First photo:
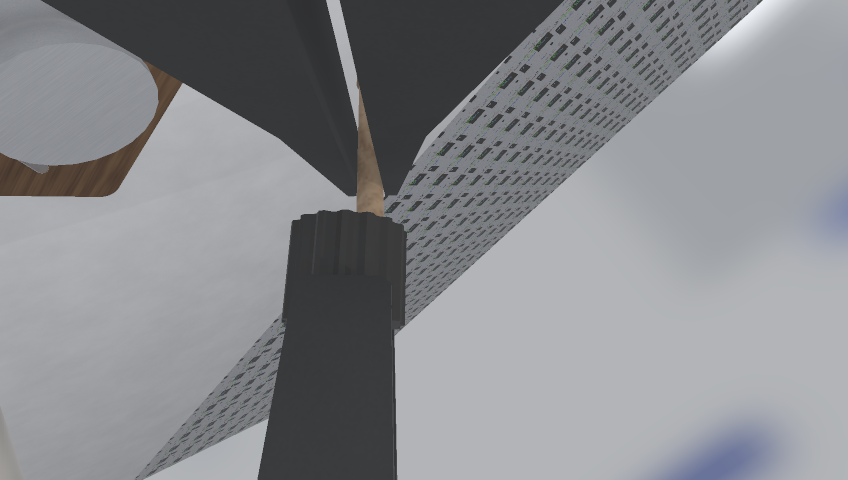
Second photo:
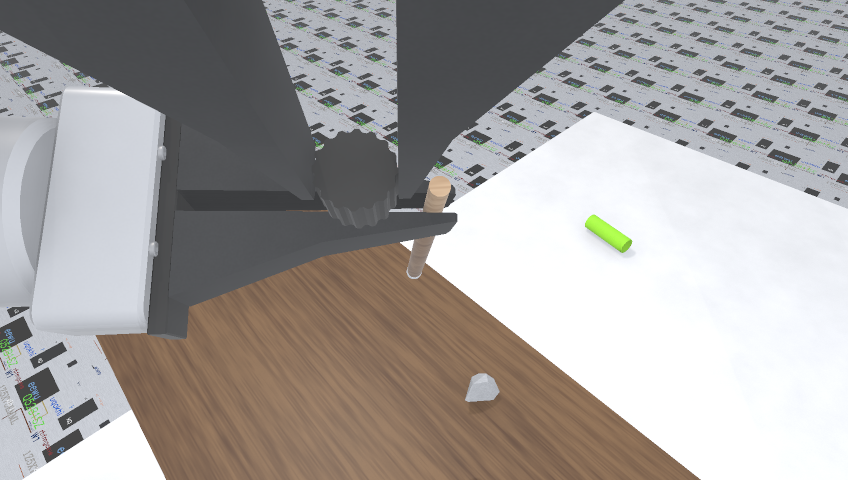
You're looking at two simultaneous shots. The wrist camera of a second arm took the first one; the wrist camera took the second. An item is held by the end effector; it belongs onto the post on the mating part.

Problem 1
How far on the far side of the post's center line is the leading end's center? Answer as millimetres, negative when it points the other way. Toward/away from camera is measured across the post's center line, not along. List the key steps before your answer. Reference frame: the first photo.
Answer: The first photo: leading end at x=349, y=230, post at x=369, y=251
The second photo: leading end at x=360, y=191, post at x=440, y=186
Let g be the gap along the axis, d the offset away from the first photo's camera, and s the offset to the right in the first photo
s ≈ -4.9 mm
In the first photo it looks -4.5 mm out along the axis: 0.96 g + 0.27 d = -4.5
In the second photo it looks -24.6 mm across the axis (right is positive): 0.97 d - 0.23 s = -24.6
Solving: g = 2.8 mm, d = -26.5 mm
Final answer: -26.5
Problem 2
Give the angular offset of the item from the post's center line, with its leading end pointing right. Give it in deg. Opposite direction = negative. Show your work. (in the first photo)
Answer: Leading end at x=349, y=230
10 mm back along its center line: x=346, y=274
If it were straight, that would be at x=348, y=274
The difference has a component of 1.5 px left
At about 4.68 px/mm, that's 1.5 / 4.68 = 0.3 mm
Its rear end leans asin(0.3 / 10) = 2° that way, so its leading end points right
Final answer: 2
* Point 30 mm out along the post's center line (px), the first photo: x=367, y=364
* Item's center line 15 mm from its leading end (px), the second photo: x=356, y=175
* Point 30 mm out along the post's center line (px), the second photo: x=451, y=149
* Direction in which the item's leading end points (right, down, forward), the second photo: [-0.05, 0.23, 0.97]
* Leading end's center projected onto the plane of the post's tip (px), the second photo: x=360, y=193
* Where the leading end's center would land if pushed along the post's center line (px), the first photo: x=349, y=219
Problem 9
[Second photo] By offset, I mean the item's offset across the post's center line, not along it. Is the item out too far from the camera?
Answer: No
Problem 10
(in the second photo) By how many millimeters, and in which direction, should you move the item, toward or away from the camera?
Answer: 5.4 mm away from the camera
